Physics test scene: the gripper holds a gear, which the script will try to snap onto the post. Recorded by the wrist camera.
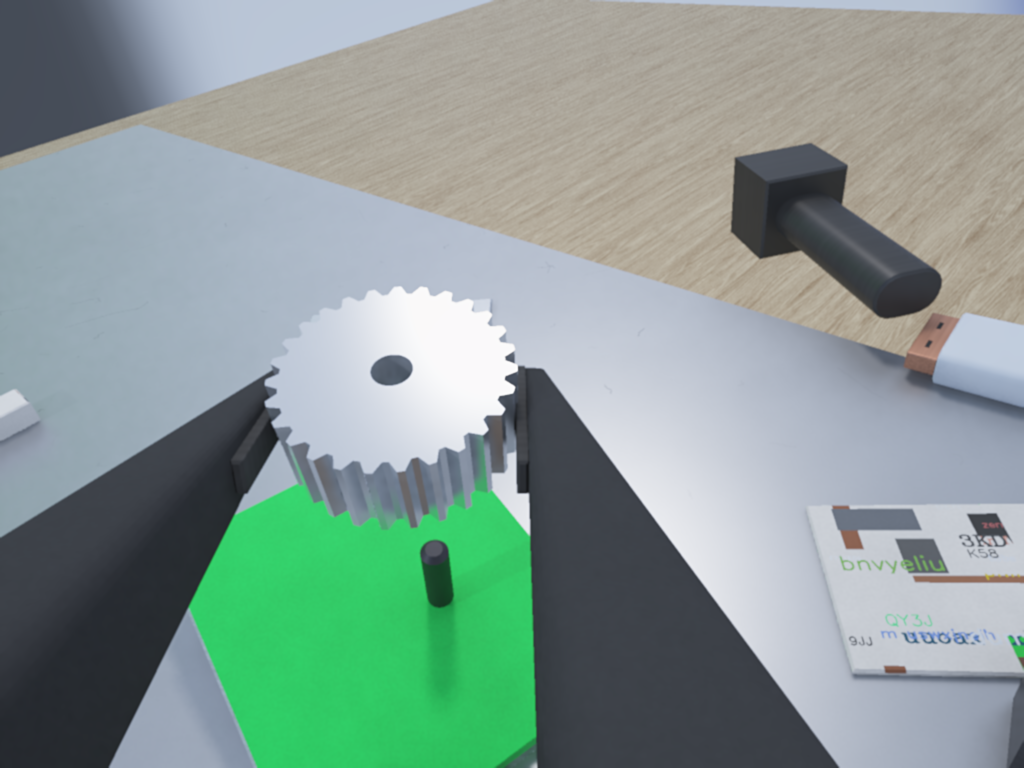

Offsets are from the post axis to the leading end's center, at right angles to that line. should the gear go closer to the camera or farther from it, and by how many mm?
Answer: closer to the camera, 2 mm

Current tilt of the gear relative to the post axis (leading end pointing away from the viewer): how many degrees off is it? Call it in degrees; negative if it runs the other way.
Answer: 1.6

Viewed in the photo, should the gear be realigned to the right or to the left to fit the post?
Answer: Right

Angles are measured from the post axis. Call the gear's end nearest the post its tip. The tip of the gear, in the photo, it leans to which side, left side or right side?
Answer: right

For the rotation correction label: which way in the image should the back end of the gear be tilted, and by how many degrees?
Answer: Right, 1.9°

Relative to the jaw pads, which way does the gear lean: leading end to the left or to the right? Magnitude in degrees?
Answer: right, 1.5°

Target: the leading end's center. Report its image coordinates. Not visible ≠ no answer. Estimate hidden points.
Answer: (404, 429)

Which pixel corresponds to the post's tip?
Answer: (433, 549)

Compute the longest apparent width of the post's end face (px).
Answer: 18 px

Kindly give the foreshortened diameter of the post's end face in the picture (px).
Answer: 15 px

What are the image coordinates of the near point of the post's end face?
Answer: (435, 556)

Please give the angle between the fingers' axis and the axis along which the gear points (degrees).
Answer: 66.3°

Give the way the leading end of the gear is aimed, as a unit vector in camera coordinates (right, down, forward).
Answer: [0.03, 0.66, 0.75]

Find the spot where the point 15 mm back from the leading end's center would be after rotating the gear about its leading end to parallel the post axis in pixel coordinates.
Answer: (396, 375)

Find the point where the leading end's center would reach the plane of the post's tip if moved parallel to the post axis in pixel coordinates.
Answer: (422, 541)

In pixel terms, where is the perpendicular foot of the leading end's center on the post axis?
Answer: (417, 437)
